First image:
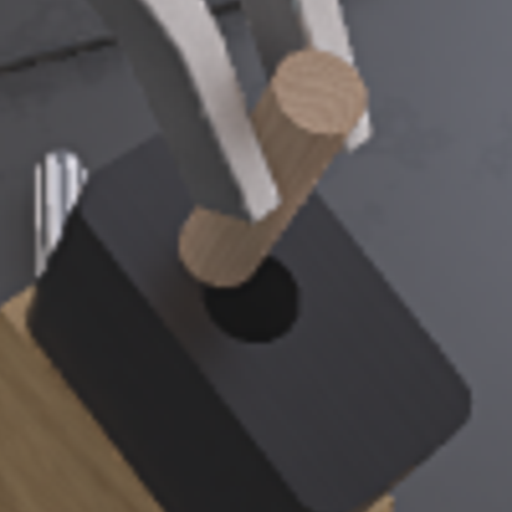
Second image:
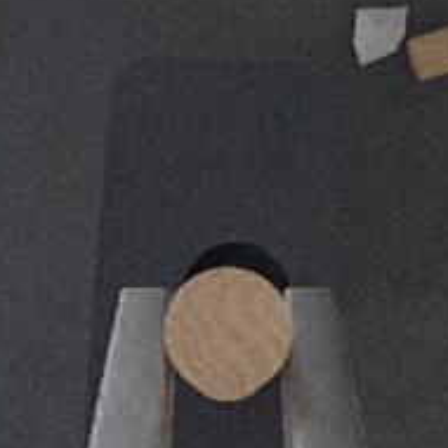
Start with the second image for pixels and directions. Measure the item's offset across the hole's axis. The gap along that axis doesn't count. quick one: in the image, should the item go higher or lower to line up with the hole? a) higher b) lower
a
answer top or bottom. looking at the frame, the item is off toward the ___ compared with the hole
bottom
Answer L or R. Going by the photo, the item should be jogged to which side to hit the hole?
R
